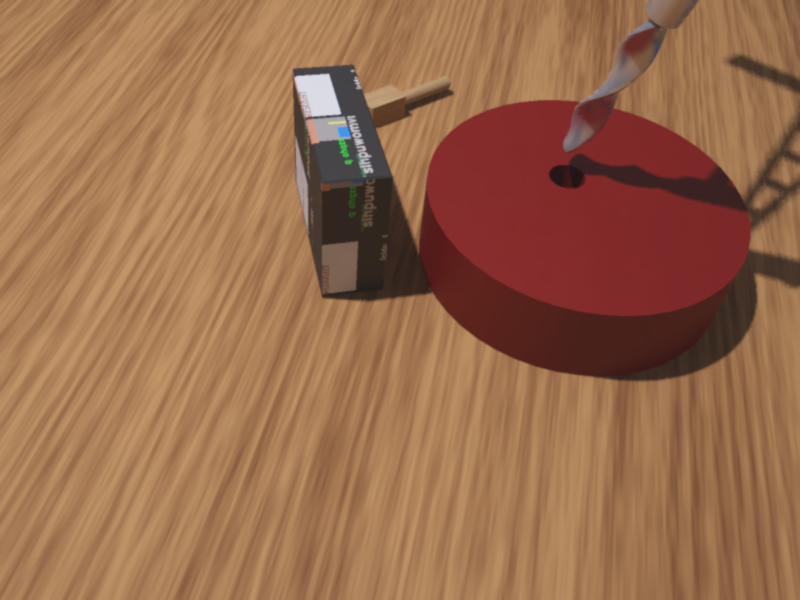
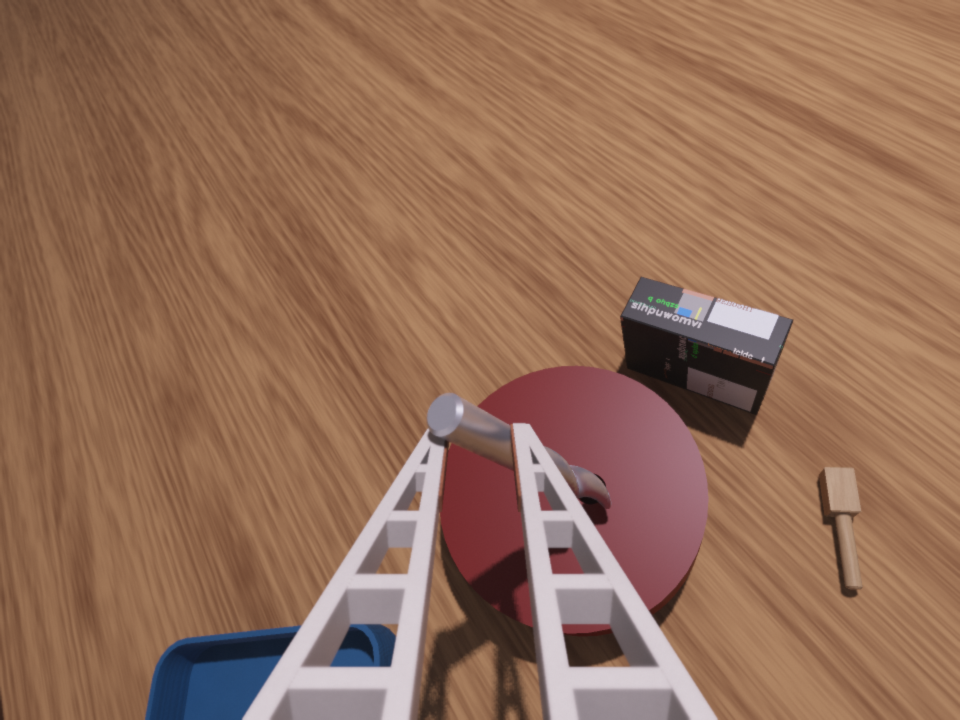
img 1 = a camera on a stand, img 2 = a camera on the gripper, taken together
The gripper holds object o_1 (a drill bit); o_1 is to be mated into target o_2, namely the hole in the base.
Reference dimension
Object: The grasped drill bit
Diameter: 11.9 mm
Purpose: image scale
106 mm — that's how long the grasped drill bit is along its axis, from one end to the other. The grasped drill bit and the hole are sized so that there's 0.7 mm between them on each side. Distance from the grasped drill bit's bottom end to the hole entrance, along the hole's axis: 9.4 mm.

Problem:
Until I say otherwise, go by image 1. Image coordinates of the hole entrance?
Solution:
[567, 176]
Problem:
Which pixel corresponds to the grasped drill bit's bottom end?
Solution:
[571, 141]
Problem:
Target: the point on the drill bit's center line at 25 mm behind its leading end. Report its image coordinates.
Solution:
[606, 93]
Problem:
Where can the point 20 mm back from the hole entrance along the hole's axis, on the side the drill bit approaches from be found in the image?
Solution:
[580, 130]
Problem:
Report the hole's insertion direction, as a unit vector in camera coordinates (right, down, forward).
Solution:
[-0.07, 0.67, 0.74]
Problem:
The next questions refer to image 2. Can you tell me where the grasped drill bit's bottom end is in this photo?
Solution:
[602, 495]
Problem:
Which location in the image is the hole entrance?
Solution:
[590, 488]
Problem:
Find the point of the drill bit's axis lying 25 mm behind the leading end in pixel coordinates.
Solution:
[575, 481]
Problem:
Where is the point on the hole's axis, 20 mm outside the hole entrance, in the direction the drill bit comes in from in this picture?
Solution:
[584, 475]
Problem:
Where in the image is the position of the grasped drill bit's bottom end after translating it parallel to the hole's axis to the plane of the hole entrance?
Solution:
[604, 501]
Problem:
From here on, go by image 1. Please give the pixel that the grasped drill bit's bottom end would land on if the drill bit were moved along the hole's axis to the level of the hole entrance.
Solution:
[565, 162]
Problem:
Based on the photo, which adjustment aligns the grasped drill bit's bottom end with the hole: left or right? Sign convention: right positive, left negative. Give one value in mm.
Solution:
2.0
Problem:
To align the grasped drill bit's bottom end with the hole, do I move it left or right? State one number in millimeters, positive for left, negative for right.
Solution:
-2.0
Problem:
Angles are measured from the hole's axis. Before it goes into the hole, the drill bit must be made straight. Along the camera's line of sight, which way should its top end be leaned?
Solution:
Away from the camera
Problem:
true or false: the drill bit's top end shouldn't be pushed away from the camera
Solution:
false
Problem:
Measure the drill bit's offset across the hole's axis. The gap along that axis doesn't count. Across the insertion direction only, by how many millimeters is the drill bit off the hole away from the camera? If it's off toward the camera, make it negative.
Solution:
+7.6 mm
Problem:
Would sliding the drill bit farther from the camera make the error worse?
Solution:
Yes
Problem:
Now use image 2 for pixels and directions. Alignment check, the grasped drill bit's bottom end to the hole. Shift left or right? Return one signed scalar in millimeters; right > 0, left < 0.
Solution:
-5.4
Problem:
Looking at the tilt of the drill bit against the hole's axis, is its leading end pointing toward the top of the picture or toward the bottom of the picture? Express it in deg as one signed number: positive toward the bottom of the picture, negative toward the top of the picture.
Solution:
-1
